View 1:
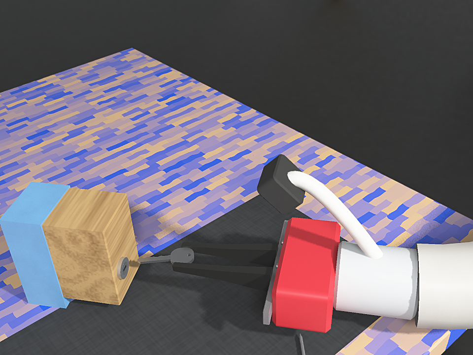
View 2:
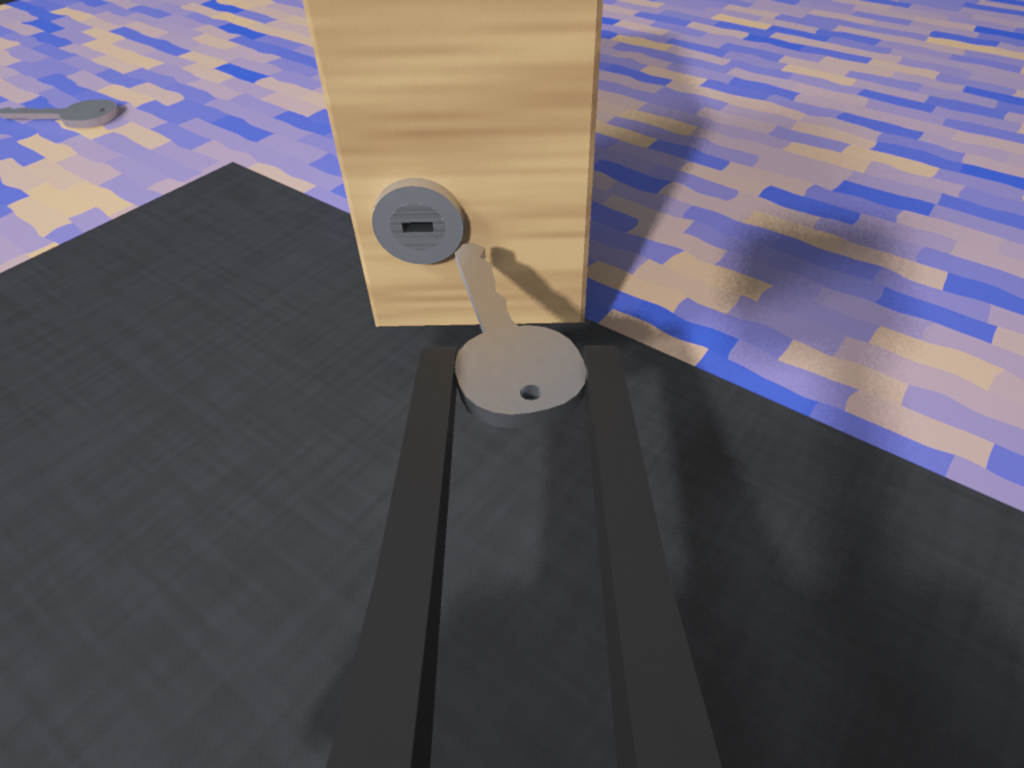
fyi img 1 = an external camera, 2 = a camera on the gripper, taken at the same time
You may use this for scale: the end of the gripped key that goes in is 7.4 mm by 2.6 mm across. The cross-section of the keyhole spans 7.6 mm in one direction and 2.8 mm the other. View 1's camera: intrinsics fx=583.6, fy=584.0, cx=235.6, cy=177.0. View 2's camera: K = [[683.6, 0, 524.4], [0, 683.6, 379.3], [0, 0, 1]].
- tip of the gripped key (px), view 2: [468, 248]
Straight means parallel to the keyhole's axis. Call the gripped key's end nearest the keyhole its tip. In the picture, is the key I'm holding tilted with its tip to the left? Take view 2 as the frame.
Yes
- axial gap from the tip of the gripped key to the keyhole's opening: 9.0 mm
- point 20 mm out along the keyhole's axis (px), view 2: [408, 276]
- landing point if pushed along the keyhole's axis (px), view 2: [470, 227]
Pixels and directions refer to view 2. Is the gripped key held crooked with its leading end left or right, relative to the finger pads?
left
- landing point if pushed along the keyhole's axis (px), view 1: [129, 259]
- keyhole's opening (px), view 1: [124, 268]
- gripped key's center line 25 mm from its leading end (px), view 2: [494, 310]
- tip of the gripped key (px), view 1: [137, 260]
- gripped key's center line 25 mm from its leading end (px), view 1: [162, 258]
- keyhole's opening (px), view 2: [417, 227]
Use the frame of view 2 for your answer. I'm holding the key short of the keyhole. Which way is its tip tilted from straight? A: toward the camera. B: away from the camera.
B
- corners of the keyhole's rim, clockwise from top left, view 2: [401, 222], [432, 221], [433, 231], [403, 232]
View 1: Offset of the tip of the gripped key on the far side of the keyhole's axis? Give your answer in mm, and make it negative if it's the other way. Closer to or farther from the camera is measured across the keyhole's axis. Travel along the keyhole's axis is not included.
9.2
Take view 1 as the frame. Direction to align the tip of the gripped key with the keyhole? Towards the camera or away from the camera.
towards
